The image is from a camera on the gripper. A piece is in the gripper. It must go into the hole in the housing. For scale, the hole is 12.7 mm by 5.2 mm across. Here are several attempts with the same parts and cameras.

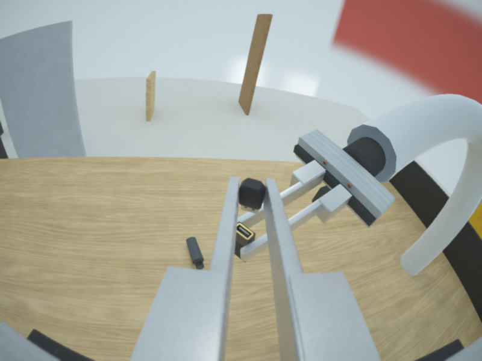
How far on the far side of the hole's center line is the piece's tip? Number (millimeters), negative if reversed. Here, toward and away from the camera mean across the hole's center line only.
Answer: 4.2
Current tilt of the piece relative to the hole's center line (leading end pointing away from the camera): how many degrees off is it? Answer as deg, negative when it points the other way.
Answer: 12
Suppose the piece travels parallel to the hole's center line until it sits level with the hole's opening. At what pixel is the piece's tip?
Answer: [248, 226]
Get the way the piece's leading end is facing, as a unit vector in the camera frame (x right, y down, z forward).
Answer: [-0.01, 0.50, 0.86]
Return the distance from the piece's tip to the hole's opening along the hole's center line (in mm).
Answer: 24.1 mm

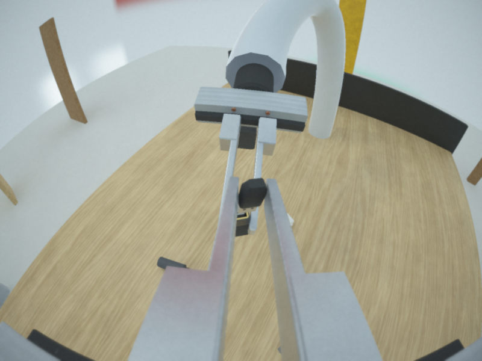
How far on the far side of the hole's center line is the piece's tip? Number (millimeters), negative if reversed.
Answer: -3.0
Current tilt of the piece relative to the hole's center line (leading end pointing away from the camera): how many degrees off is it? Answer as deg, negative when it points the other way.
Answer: -2
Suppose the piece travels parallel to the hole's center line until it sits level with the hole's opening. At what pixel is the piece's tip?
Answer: [245, 218]
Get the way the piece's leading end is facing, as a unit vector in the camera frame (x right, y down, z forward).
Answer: [-0.14, 0.52, 0.84]
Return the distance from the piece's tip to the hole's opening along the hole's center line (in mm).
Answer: 18.1 mm

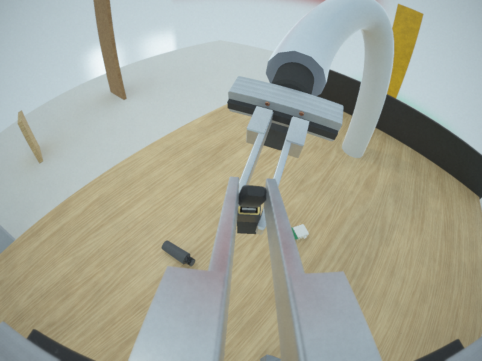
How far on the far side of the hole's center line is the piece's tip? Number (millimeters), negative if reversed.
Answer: 1.5
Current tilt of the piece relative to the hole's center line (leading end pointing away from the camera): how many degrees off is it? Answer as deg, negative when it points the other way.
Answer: 13
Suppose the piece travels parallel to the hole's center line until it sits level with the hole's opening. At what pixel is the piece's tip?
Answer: [246, 207]
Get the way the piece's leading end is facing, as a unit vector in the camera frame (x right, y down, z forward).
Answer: [-0.12, 0.30, 0.95]
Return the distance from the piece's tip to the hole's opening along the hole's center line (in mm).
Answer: 6.4 mm

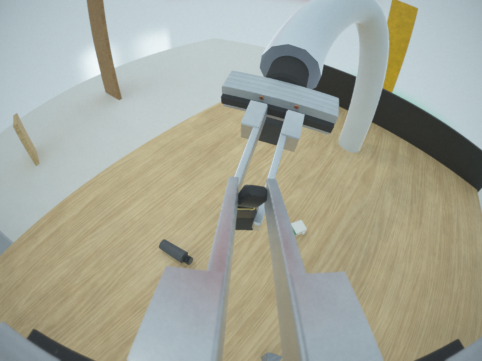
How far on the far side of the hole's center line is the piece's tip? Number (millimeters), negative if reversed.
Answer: 0.1
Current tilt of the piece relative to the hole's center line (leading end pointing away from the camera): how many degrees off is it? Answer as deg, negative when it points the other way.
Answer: 12
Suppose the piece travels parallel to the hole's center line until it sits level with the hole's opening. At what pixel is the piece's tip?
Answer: [244, 204]
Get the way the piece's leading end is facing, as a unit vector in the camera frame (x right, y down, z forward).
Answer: [-0.19, 0.30, 0.94]
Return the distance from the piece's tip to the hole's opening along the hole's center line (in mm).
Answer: 1.6 mm

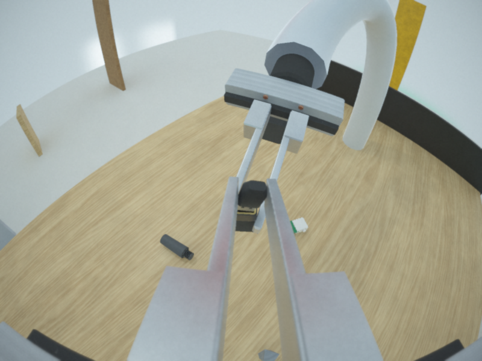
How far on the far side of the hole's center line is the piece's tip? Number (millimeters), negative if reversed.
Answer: 0.1
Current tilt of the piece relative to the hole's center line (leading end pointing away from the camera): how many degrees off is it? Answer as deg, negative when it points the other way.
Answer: 0
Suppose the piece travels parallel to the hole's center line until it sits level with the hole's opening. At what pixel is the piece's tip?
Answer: [245, 208]
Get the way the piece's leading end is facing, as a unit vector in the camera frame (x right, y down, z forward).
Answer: [-0.17, 0.45, 0.88]
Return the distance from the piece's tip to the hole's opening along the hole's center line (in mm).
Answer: 2.2 mm

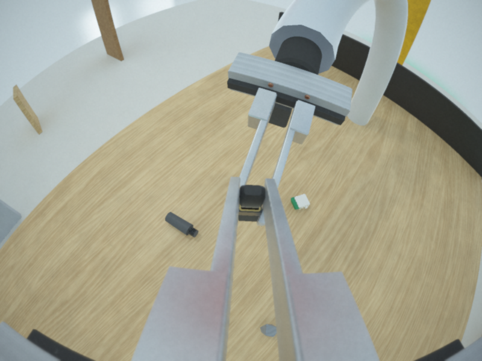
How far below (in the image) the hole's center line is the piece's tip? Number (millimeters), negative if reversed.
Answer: 0.0
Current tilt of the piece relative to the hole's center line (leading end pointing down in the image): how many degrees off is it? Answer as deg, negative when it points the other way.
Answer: 0
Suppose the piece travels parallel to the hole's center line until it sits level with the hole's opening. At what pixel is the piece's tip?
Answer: [250, 206]
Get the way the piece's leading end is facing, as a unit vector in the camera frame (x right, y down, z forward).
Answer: [0.00, 0.33, 0.95]
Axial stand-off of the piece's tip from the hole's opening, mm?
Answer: Hard to tell when looking along the axis: about 2 to 18 mm. A look from the side would settle it.

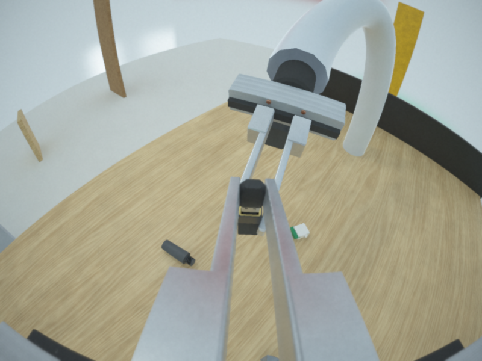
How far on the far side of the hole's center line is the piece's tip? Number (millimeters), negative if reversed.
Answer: 0.0
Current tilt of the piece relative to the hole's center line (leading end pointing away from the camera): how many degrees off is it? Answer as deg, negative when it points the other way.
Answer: 0
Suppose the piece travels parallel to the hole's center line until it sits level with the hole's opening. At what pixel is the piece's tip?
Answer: [249, 211]
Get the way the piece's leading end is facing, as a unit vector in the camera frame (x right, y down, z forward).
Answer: [-0.01, 0.50, 0.86]
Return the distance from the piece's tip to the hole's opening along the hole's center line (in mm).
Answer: 3.6 mm
